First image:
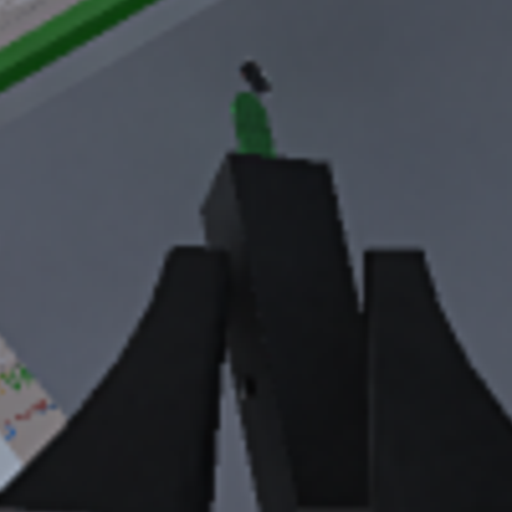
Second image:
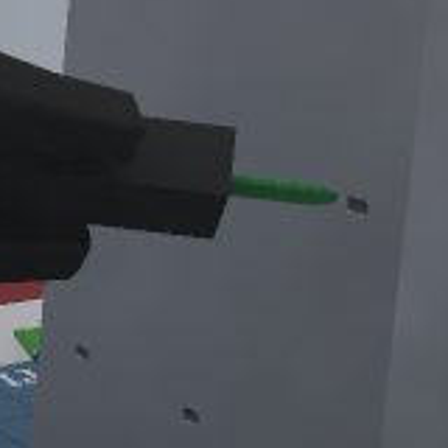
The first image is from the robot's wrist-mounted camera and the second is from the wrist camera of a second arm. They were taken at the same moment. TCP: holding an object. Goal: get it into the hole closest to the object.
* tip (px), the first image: (245, 94)
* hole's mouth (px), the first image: (255, 78)
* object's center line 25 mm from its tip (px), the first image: (282, 276)
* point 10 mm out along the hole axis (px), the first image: (252, 112)
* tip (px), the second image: (336, 198)
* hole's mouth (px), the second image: (356, 206)
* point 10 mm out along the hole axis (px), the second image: (287, 210)
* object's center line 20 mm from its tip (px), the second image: (164, 176)
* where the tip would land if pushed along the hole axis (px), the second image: (357, 196)
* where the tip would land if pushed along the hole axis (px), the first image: (246, 84)

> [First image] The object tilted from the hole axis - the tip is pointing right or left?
left

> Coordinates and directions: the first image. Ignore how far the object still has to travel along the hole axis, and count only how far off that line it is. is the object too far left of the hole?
yes

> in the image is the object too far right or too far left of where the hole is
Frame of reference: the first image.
too far left

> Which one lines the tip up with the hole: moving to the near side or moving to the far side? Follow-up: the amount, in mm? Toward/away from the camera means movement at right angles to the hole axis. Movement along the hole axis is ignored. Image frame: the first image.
0.8 mm to the near side

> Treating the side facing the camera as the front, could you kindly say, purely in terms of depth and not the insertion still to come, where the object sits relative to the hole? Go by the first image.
Behind it

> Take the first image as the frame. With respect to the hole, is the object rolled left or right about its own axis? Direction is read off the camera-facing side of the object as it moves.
left

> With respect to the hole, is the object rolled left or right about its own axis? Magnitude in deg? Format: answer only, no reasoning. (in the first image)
40° left

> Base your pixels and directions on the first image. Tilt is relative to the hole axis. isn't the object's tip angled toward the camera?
yes

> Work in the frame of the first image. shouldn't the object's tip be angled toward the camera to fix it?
no

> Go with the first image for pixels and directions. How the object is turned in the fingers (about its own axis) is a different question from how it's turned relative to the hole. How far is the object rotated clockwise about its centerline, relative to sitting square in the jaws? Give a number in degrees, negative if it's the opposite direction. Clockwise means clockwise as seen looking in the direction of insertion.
20

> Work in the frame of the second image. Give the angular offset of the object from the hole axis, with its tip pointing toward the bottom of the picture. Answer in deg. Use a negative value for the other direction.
11

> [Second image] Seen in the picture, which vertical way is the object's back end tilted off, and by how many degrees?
Up, 11°

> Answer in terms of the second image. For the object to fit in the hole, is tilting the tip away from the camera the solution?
Yes
